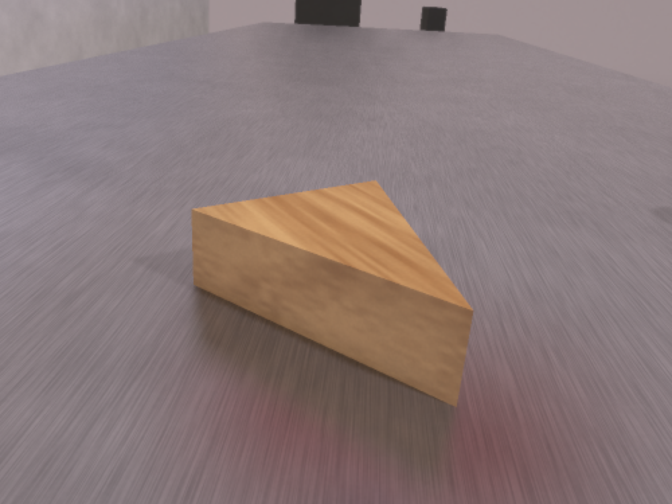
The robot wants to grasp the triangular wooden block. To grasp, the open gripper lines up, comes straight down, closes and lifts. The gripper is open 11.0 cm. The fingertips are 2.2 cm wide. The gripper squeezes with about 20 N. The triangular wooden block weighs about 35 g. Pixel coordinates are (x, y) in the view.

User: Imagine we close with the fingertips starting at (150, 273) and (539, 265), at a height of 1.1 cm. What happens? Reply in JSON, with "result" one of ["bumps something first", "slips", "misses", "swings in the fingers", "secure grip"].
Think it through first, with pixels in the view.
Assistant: Way in: clear.
The fingers overlap it by 1.3 cm from their tips.
Width at the pads: 4.9 cm
Once gripped, the pads press on it about 25° from head-on.
Weight: about 35 g
Center of mass: (333, 261), 0.5 cm horizontally from the middle of where it's gripped
The pads can hold that.
Answer: {"result": "secure grip"}
